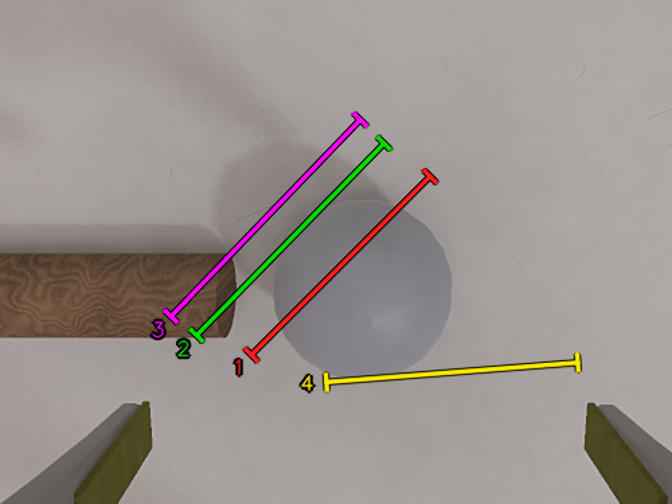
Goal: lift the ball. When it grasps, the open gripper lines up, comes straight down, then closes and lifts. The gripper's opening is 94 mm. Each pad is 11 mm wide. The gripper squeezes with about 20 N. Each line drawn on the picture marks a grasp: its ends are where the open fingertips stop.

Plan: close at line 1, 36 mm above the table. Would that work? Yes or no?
Yes
